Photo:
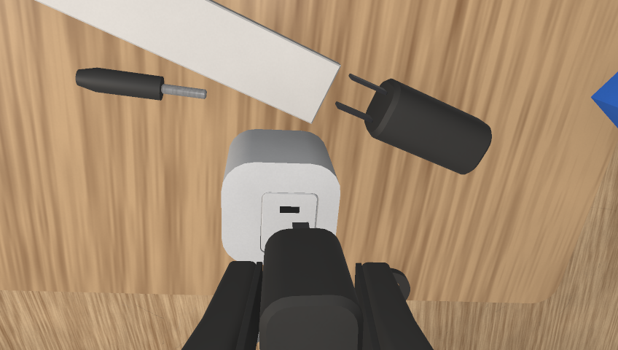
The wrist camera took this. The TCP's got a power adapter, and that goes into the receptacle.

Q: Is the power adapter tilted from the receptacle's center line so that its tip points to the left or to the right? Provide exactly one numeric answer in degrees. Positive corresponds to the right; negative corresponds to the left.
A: 1
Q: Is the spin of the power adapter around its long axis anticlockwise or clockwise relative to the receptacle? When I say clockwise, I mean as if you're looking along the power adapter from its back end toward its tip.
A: Anticlockwise
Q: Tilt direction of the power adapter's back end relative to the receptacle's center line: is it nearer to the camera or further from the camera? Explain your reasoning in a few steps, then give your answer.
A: Tip at (300, 238)
50 mm back along its center line: (308, 310)
If it were straight, that would be at (313, 331)
The difference has a component of 20.7 px nearer to the camera
At about 2.69 px/mm, that's 20.7 / 2.69 = 7.7 mm
Its back end leans asin(7.7 / 50) = 9° that way, so its tip points further from the camera
Final answer: Nearer
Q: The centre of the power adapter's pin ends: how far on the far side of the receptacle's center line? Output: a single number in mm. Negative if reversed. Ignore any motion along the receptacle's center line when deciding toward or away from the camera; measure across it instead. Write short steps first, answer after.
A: Tip at (300, 238), receptacle at (288, 223)
Gap along the axis ≈ 4.8 mm
Pushed straight in, it lands at (299, 232)
Its miss has a component of 9.9 px further from the camera
Scale that way ≈ 2.16 px/mm
Offset = 9.9 / 2.16 = 4.6 mm
Final answer: 4.6
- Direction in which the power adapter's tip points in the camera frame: [-0.06, -0.27, 0.96]
